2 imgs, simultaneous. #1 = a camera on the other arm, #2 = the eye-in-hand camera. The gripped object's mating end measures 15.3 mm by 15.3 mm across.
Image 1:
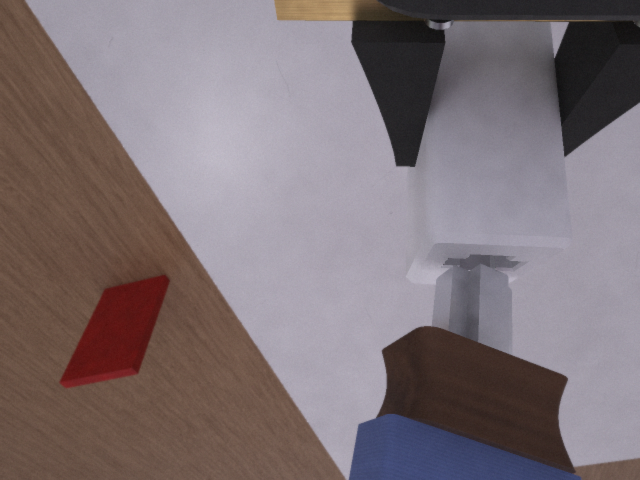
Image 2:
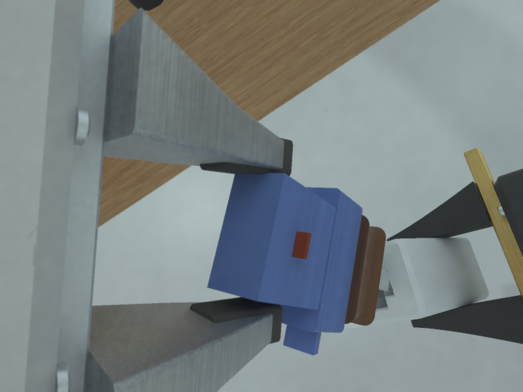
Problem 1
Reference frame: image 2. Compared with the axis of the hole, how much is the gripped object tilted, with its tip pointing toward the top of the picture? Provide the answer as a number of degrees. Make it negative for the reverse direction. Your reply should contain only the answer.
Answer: -9
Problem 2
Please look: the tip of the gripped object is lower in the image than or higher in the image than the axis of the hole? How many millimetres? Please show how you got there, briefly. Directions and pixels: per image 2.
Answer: Tip at (369, 278), hole at (371, 287)
Gap along the axis ≈ 5.2 mm
Pushed straight in, it lands at (377, 277)
Its miss has a component of 9.0 px toward the top of the picture
Scale that way ≈ 2.59 px/mm
Offset = 9.0 / 2.59 = 3.5 mm
So: 3.5 mm higher
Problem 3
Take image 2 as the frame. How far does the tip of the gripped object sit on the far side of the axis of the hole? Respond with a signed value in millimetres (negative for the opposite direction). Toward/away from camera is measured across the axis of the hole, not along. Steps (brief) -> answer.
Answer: Image 2: tip at (369, 278), hole at (371, 287)
Image 1: tip at (473, 282), hole at (482, 264)
Let g be the gap along the axis, d the offset away from image 2's camera, and s the offset downward in image 2
s ≈ -3.5 mm
In image 2 it looks -0.1 mm out along the axis: 0.58 g + 0.82 d + 0.02 s = -0.1
In image 1 it looks 3.9 mm out along the axis: 0.97 g + 0.23 d + 0.08 s = 3.9
Solving: g = 5.2 mm, d = -3.7 mm
So: -3.7
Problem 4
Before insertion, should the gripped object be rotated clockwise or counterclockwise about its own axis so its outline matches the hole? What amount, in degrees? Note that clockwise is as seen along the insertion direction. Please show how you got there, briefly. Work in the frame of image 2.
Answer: Across its tip, its midline runs from (367, 297) to (372, 260)
Matched to the hole, that would run from (373, 297) to (365, 260)
So it's rolled about 21° clockwise
So: 21 degrees counterclockwise
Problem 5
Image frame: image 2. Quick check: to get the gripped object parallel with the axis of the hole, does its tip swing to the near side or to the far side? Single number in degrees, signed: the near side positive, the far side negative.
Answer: +18
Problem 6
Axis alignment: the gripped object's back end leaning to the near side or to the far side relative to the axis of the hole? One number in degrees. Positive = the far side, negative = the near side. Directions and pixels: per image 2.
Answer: -18
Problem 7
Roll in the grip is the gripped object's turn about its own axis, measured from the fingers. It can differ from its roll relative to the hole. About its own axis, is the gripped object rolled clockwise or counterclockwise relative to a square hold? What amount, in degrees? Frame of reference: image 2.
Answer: 0 degrees
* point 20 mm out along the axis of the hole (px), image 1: (485, 349)
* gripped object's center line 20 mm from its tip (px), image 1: (470, 364)
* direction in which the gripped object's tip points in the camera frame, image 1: [0.22, -0.80, 0.56]
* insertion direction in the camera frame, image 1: [0.06, -0.95, 0.29]
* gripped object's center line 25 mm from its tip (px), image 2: (344, 269)
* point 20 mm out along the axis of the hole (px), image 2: (340, 292)
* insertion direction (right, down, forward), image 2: [0.78, 0.06, 0.63]
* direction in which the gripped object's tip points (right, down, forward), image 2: [0.57, 0.30, 0.77]
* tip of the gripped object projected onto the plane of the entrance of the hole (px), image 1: (472, 260)
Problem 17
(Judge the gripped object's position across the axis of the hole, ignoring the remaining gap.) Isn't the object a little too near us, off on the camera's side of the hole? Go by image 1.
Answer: Yes
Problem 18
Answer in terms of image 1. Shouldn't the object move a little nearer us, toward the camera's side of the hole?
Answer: No
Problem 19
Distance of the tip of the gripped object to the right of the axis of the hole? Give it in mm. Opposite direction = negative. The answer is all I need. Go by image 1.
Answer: -2.1
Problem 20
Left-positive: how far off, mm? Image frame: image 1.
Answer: 2.1 mm
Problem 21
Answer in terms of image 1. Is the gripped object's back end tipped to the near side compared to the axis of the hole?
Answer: yes
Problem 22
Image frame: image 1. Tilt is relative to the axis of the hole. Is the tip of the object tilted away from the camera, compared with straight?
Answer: Yes
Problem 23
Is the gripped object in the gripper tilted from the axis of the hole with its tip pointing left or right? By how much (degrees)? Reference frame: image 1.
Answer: 3 degrees right
